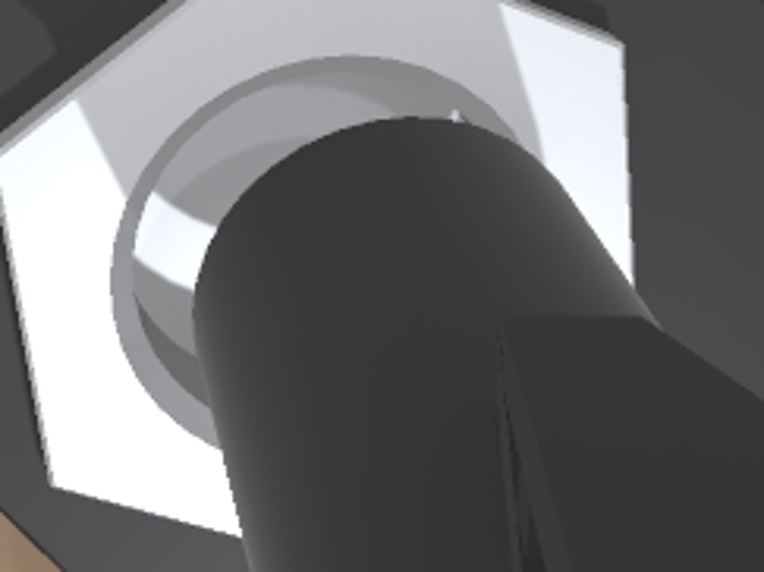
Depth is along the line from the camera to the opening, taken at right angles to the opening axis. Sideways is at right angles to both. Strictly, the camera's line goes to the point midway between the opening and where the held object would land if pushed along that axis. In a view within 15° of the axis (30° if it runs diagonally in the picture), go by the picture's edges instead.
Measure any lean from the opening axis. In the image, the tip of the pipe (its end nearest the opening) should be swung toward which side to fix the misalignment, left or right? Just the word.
left
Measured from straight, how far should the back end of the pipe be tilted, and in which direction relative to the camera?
3°, toward the camera
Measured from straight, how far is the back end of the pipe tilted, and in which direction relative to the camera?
3°, away from the camera
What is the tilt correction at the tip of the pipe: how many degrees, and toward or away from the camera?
3° away from the camera
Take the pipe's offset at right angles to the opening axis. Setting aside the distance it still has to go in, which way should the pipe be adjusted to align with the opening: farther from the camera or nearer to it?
Nearer
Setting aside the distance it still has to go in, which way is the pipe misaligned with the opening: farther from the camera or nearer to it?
Farther
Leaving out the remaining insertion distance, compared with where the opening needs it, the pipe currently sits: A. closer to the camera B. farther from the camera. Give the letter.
B
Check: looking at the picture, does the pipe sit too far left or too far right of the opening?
Too far right
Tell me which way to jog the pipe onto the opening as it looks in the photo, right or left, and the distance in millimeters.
Left, 2.7 millimeters
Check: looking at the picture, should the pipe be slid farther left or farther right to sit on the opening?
Farther left
